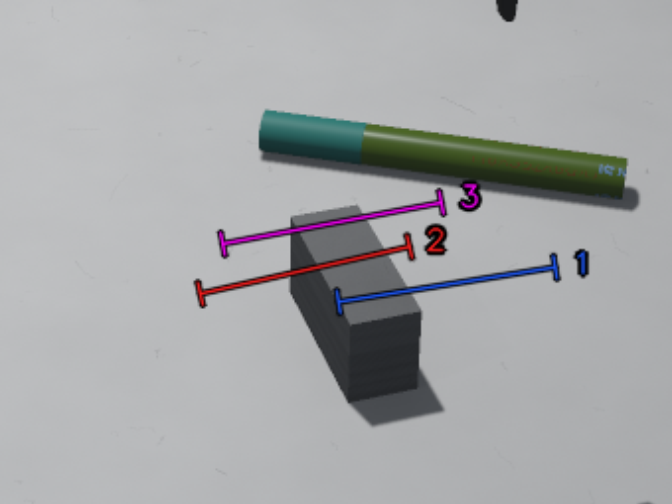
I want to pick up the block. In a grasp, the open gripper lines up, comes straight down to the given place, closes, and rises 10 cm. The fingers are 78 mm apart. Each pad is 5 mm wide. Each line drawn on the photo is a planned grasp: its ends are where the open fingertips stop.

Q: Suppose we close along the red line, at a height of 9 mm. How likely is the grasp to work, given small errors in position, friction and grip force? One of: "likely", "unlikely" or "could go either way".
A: likely
